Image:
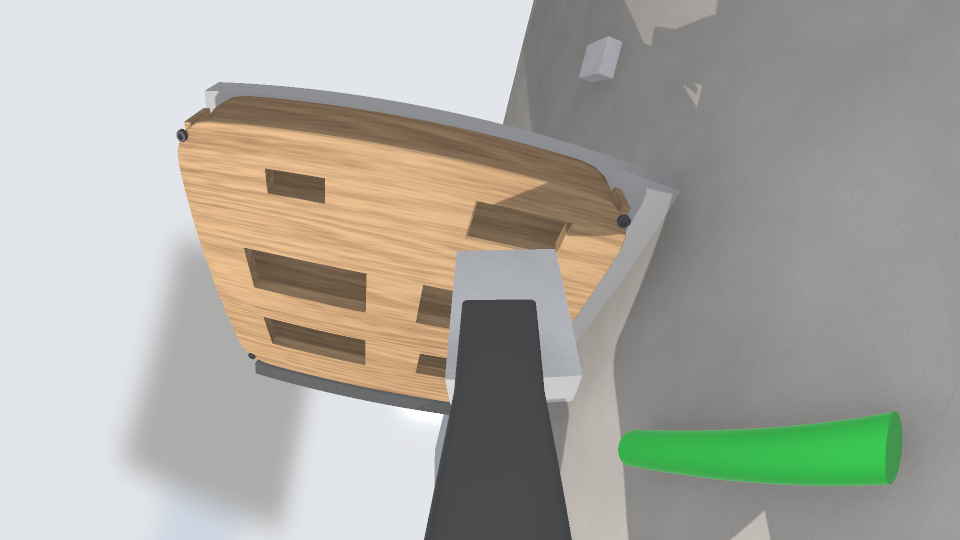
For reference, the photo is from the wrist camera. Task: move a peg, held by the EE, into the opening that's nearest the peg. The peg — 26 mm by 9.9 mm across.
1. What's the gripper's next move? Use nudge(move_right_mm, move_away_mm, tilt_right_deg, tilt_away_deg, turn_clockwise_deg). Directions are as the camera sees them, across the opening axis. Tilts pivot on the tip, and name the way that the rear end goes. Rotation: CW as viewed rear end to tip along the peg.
nudge(4.3, 1.8, -1, 4, 17)
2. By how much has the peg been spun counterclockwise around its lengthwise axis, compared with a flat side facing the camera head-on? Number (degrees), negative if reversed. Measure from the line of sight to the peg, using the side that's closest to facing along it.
-3.1
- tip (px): [506, 264]
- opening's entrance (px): [519, 231]
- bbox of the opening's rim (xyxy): [467, 202, 571, 256]
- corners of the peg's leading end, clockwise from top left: [456, 251], [555, 248], [551, 276], [459, 279]
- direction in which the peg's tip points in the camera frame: [0.01, -0.65, 0.76]
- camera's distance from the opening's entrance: 11.4 cm
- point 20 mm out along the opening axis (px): [522, 277]
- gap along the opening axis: 16 mm
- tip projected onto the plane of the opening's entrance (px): [504, 227]
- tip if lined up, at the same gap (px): [522, 268]
